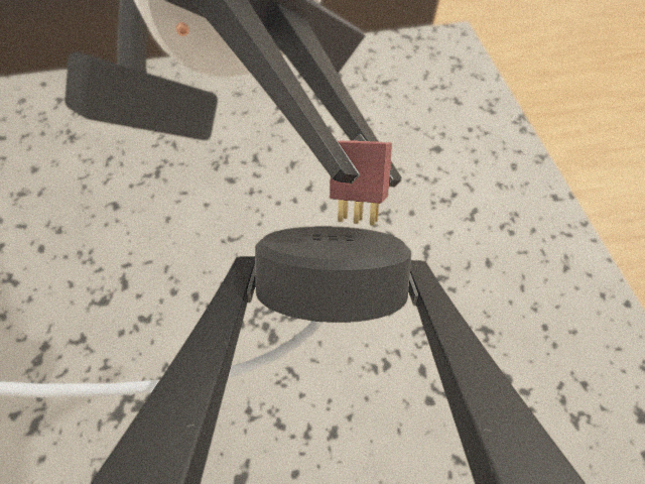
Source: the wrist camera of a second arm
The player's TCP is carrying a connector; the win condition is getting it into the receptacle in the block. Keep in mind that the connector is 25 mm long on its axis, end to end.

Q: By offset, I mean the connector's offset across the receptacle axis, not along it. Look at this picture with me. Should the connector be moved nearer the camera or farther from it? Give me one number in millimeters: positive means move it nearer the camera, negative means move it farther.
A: +5.2 mm

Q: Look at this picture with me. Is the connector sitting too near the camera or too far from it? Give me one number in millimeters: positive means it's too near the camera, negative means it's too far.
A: -5.2 mm

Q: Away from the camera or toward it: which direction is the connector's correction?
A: Toward the camera.

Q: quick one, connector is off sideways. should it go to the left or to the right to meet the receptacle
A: to the left

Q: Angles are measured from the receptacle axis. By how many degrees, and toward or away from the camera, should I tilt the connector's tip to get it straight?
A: 3 degrees, toward the camera.

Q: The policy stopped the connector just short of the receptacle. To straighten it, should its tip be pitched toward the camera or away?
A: Its tip should be pitched toward the camera.

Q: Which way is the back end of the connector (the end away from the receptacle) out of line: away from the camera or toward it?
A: Toward it
